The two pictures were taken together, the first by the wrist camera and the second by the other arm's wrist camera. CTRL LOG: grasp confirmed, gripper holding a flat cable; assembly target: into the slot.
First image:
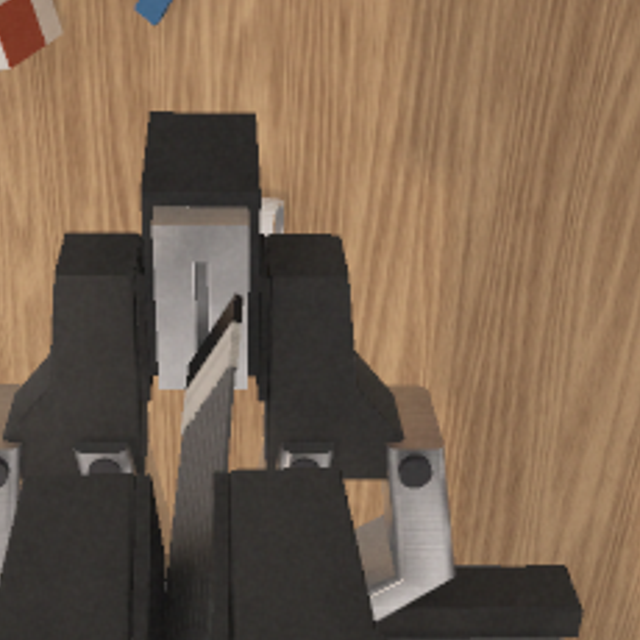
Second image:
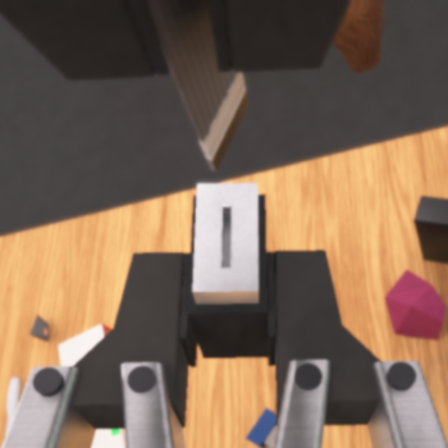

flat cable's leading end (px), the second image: (229, 136)
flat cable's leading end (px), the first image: (214, 331)
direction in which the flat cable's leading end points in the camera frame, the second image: [0.07, 0.15, 0.99]
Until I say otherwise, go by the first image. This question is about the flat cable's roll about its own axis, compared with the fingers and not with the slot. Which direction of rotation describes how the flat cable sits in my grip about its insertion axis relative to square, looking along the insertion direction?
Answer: Clockwise
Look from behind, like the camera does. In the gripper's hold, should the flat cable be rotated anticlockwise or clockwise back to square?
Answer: It should be rotated anticlockwise by 28 degrees.
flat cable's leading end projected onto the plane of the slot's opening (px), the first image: (215, 257)
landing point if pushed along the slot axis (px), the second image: (236, 201)
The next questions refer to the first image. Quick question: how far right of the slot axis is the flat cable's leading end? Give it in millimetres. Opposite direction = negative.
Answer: 1.5
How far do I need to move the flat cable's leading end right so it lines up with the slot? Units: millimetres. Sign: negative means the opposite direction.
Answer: -1.5
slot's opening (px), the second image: (226, 235)
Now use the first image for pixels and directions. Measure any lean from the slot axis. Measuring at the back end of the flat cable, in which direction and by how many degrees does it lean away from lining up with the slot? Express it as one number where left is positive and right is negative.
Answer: +4°
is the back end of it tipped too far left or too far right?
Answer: left
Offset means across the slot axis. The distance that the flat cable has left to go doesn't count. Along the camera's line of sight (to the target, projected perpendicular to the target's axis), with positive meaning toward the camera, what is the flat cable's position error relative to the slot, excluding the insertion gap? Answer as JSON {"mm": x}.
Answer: {"mm": 7.1}
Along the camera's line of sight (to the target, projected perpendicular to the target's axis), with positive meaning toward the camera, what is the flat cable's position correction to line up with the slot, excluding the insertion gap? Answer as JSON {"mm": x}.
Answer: {"mm": -7.1}
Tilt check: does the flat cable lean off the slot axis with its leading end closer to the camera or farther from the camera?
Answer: closer
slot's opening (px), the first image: (201, 311)
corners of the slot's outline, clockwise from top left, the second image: (222, 205), (231, 205), (230, 266), (221, 266)
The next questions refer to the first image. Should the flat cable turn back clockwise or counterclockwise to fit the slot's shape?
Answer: counterclockwise
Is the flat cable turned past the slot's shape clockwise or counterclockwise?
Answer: clockwise
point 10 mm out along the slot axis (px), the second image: (221, 202)
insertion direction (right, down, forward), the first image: [-0.04, -0.65, 0.75]
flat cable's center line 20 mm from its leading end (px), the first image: (200, 480)
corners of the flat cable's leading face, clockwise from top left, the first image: (235, 293), (243, 296), (196, 368), (188, 364)
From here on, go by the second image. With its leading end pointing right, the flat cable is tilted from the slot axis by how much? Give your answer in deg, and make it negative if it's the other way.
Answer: 5
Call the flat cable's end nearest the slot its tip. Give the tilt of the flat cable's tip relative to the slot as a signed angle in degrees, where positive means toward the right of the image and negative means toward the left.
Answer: +5°
